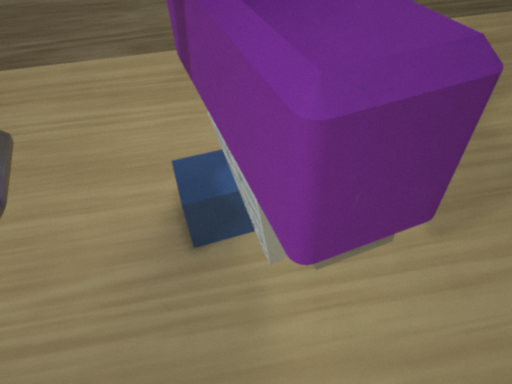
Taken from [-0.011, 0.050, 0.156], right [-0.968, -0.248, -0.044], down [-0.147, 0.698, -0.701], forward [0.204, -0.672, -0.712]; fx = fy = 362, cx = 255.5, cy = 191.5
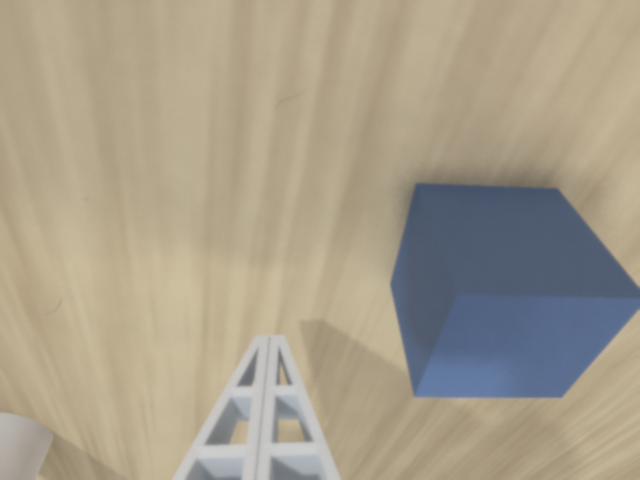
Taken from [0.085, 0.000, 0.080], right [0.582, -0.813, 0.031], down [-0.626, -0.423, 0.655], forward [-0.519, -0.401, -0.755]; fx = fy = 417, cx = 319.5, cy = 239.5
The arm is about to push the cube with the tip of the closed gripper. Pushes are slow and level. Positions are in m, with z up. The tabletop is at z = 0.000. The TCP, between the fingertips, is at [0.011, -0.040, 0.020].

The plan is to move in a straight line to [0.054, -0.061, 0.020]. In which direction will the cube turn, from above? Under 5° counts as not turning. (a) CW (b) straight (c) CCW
a
